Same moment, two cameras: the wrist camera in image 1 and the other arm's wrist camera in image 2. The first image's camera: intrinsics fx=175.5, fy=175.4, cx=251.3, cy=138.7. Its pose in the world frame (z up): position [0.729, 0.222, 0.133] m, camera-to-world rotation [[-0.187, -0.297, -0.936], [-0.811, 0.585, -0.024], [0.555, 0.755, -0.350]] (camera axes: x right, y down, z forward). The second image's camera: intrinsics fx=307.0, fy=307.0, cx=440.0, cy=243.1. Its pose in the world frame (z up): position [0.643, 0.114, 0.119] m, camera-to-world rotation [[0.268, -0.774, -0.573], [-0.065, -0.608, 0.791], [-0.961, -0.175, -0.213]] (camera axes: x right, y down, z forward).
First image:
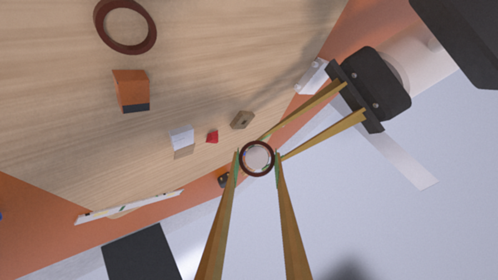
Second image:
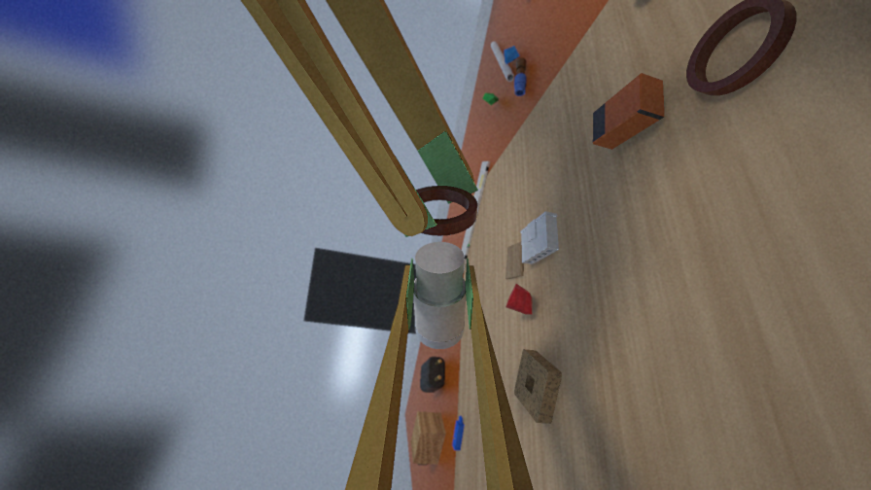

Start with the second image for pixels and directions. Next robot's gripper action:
It's lined up and straight, so slide it straight on.

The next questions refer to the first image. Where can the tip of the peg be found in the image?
(256, 157)

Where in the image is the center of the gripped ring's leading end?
(256, 158)

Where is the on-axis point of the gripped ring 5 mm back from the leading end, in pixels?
(256, 158)

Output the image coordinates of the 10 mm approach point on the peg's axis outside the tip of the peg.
(256, 158)

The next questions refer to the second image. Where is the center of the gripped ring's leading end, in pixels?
(439, 214)

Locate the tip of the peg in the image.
(439, 256)

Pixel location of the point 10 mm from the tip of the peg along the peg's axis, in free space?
(439, 239)

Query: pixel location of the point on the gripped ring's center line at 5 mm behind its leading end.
(439, 204)

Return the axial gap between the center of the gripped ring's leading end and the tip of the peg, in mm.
23.1 mm

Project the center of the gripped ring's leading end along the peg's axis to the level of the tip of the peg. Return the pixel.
(439, 256)

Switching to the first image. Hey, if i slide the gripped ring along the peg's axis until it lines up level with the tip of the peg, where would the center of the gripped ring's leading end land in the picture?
(256, 157)
